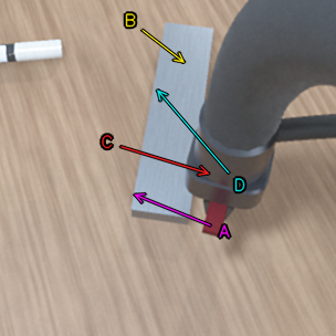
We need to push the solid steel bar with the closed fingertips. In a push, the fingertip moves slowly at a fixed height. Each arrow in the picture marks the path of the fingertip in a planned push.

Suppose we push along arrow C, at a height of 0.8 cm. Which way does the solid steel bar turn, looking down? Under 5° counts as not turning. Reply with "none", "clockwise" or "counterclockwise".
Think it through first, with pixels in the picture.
The push goes from (120, 146) to (207, 173).
In the picture, it goes mostly right.
The center of mass is at (175, 115).
The push's line passes below the center of mass.
Pushing right, below the center of mass, turns it counterclockwise.
Answer: counterclockwise
